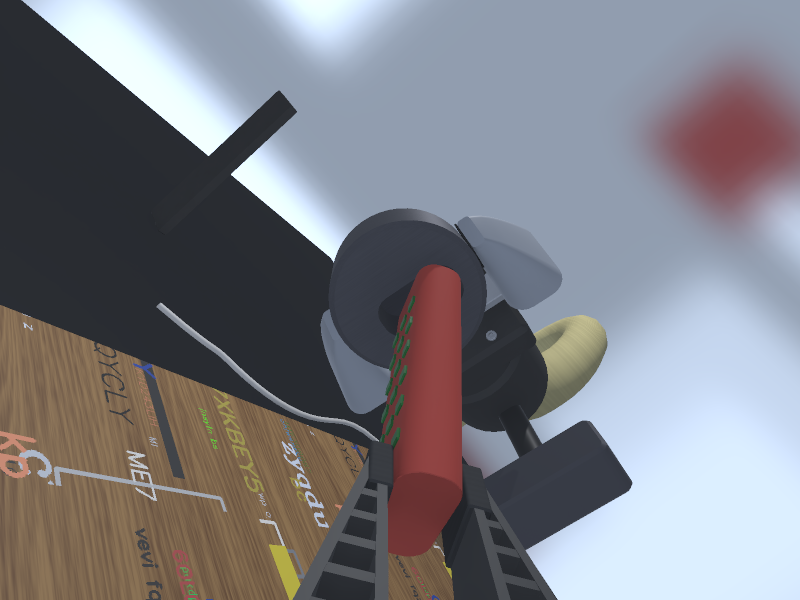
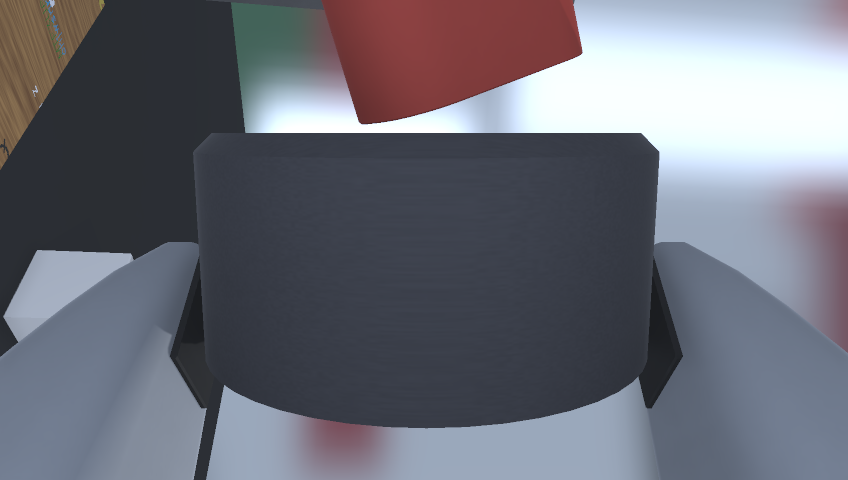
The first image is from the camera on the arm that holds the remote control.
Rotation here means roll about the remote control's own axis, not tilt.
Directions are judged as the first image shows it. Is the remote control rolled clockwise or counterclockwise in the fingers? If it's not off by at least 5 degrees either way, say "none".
none
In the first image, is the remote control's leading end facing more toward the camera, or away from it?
away
